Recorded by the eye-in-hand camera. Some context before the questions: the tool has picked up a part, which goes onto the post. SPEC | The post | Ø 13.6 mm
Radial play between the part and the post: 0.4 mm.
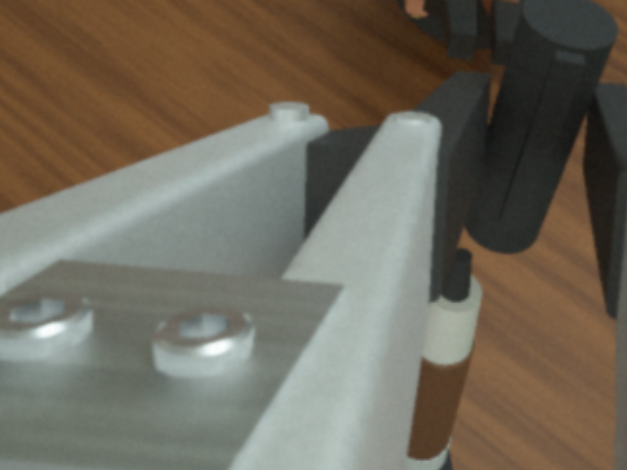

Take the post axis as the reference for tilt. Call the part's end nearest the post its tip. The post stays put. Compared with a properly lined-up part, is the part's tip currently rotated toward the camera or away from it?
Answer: The tip is rotated 7° away from the camera.

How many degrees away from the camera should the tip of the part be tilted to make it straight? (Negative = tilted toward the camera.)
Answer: -7°

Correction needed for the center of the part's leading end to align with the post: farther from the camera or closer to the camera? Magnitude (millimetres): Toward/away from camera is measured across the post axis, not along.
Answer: closer, 9.5 mm

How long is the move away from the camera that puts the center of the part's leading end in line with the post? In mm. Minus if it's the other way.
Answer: -9.5

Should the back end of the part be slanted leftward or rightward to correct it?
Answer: It should be slanted leftward.

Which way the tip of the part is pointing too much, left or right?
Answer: It points too much to the left.

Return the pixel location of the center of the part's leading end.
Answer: (501, 222)

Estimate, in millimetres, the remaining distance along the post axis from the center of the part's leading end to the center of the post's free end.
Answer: 2.9 mm

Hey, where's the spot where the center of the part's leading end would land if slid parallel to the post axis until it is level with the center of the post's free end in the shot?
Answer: (498, 232)
